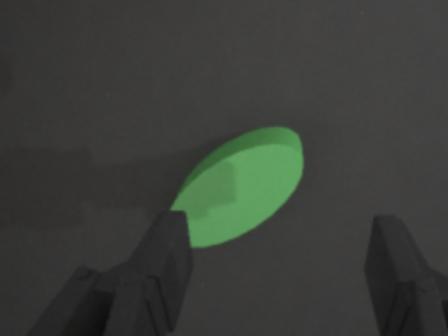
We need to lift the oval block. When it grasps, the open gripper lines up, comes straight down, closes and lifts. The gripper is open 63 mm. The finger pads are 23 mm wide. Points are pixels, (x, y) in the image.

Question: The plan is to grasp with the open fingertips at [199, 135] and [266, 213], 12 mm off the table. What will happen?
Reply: It's held firmly, and lifts cleanly.
